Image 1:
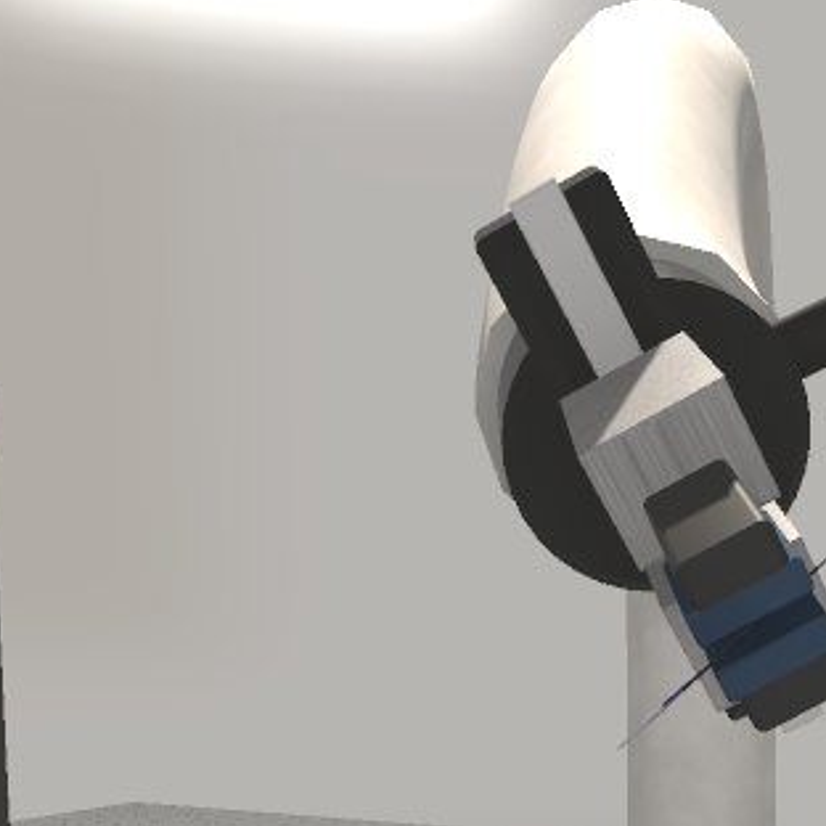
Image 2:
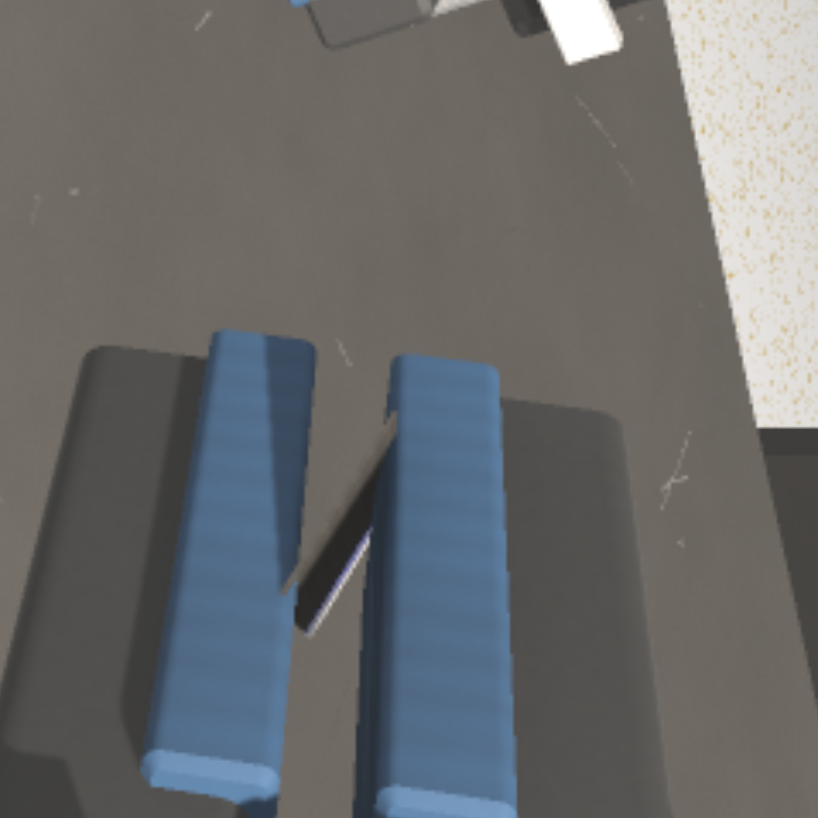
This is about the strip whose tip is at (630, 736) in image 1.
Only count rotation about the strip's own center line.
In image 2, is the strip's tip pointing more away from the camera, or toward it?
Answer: Away
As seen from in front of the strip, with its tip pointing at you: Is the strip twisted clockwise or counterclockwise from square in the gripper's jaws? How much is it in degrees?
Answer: Counterclockwise, 29 degrees
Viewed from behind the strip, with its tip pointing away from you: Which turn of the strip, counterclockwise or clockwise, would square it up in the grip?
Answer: Counterclockwise
